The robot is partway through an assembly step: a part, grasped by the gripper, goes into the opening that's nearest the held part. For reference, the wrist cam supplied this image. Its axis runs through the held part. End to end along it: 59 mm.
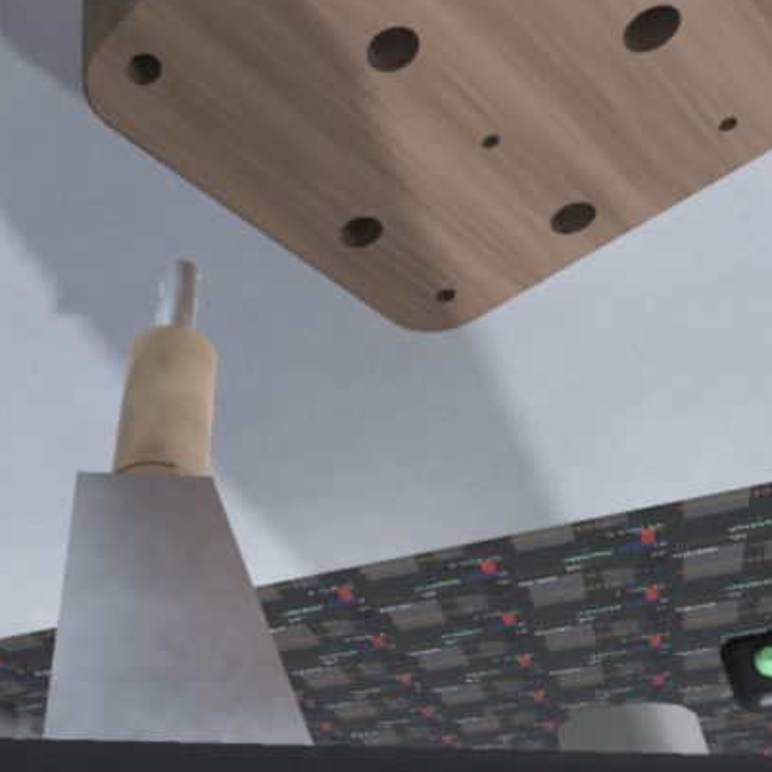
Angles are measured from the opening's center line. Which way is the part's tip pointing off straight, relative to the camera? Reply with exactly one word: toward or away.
away
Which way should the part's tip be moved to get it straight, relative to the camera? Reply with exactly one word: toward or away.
toward
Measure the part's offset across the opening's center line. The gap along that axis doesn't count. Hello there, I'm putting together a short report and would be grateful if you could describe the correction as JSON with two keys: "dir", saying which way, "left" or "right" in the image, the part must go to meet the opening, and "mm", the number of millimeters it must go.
{"dir": "left", "mm": 4}
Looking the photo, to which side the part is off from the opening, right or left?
Right
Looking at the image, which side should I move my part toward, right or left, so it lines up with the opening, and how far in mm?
Left, 4 mm
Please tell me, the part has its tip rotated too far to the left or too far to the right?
Too far to the right.
